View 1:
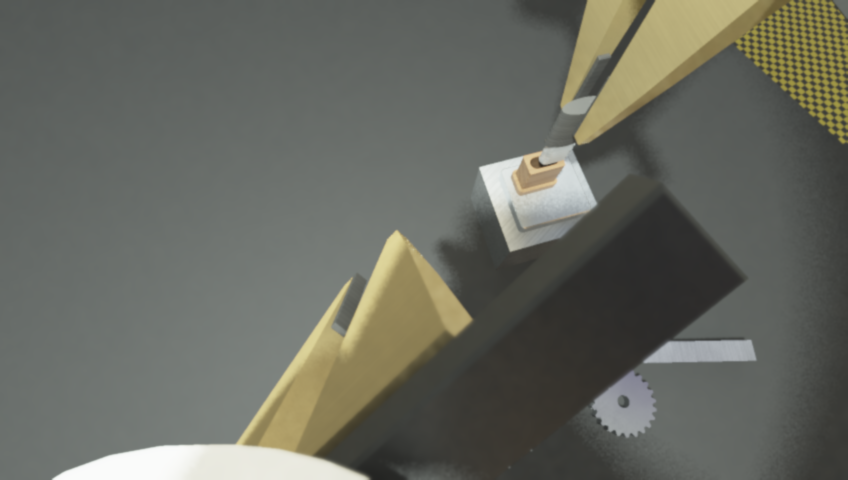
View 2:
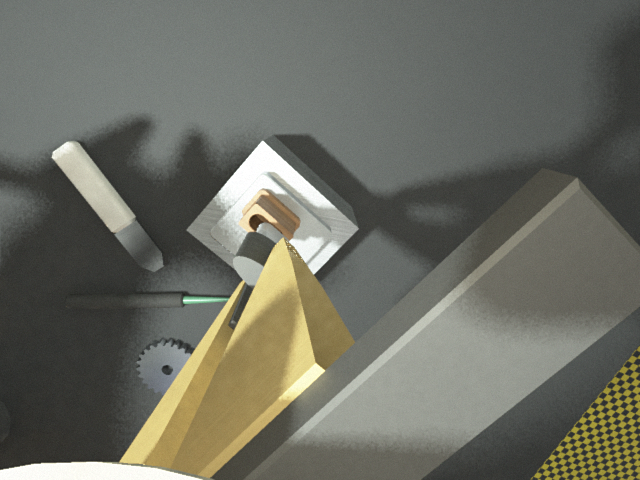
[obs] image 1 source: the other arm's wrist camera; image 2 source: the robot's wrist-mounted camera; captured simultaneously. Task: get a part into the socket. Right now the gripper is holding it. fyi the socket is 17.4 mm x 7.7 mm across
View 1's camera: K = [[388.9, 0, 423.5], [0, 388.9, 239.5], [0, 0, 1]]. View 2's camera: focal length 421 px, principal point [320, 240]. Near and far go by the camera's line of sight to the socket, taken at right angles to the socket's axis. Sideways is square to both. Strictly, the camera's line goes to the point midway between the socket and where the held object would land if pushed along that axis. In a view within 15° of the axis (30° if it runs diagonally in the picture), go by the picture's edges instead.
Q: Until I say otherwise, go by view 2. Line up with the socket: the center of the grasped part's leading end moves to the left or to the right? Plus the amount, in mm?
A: Left, 4.5 mm

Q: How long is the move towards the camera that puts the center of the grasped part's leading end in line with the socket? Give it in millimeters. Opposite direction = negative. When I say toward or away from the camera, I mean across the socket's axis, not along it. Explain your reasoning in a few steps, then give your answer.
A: View 2: tip at [274, 236], socket at [266, 229]
View 1: tip at [552, 157], socket at [544, 160]
Let g be the gap along the axis, d the offset away from view 2's camera, and s the offset to the right in view 2
s ≈ 4.5 mm
In view 2 it looks 1.5 mm out along the axis: 0.3 g + 0.95 d - 0.04 s = 1.5
In view 1 it looks 3.5 mm out along the axis: 0.55 g - 0.3 d + 0.78 s = 3.5
Solving: g = 0.8 mm, d = 1.5 mm
Answer: 1.5
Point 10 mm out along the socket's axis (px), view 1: [549, 151]
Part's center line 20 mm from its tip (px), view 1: [563, 138]
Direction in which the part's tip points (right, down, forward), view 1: [-0.01, 0.31, 0.95]
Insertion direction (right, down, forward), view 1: [0.00, 0.31, 0.95]
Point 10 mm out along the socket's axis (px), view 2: [263, 236]
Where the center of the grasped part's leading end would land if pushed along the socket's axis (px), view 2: [274, 236]
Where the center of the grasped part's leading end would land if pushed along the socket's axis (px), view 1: [551, 158]

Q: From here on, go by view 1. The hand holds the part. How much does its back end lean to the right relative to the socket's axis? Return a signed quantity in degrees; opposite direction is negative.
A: 0
